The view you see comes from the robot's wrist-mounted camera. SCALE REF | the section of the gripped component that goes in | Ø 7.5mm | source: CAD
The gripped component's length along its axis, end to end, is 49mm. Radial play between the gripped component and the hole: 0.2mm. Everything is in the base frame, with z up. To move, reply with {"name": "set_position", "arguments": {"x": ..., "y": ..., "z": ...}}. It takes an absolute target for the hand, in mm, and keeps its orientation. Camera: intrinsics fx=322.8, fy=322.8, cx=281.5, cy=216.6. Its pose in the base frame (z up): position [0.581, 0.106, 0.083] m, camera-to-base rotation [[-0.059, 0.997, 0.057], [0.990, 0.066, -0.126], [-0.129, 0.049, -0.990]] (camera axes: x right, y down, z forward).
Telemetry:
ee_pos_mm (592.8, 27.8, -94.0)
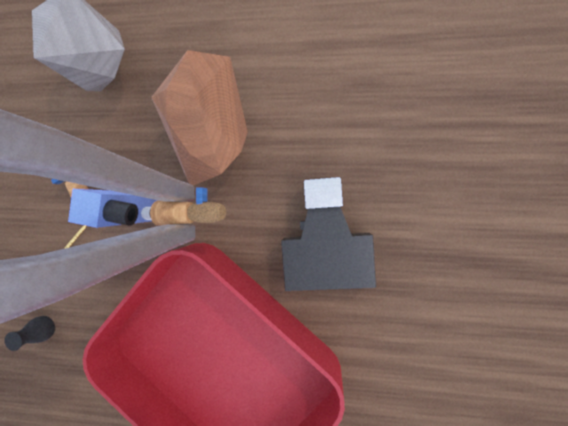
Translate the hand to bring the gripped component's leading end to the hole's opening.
{"name": "set_position", "arguments": {"x": 593.9, "y": 21.6, "z": -91.0}}
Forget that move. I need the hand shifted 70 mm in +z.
{"name": "set_position", "arguments": {"x": 592.8, "y": 27.8, "z": -24.0}}
